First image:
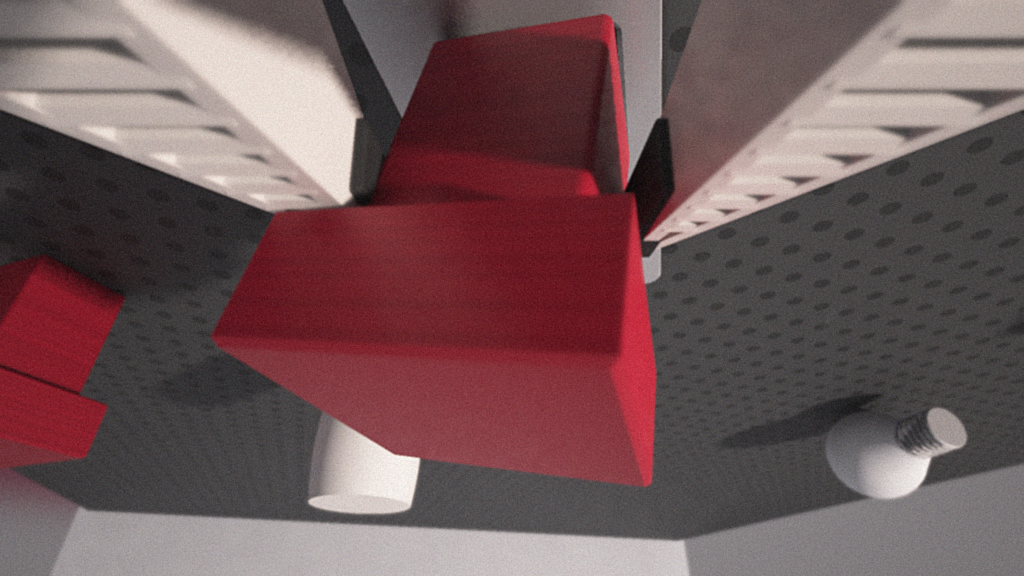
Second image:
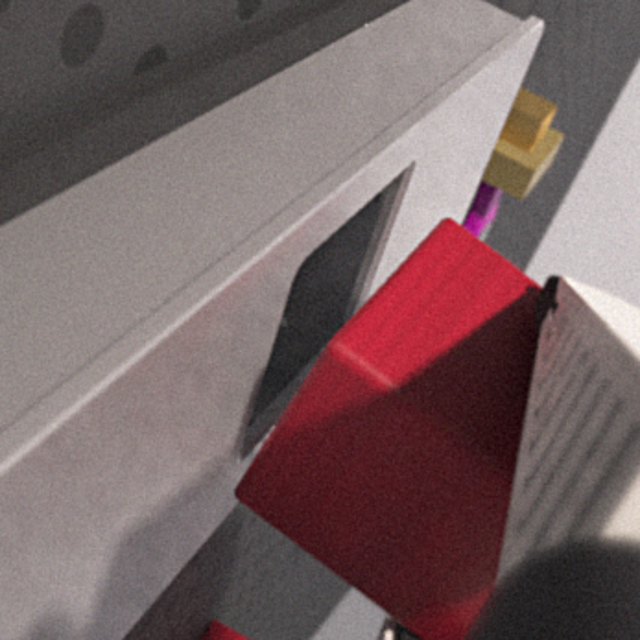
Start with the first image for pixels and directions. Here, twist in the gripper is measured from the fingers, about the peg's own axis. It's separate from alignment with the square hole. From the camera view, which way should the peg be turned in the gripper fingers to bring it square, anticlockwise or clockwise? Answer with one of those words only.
clockwise
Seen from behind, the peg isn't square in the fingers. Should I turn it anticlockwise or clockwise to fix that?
clockwise
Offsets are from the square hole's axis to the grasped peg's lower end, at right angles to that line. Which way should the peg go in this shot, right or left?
It should go right.
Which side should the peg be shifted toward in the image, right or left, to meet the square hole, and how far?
Right, 1.0 mm
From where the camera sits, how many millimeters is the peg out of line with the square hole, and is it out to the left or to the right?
1.0 mm, to the left
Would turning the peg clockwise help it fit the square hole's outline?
Yes.
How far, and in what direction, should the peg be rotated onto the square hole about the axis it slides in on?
3 degrees clockwise
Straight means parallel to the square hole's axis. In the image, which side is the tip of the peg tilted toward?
Right
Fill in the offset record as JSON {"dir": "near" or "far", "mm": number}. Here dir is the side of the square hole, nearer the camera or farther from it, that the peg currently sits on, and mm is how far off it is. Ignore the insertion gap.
{"dir": "near", "mm": 7.6}
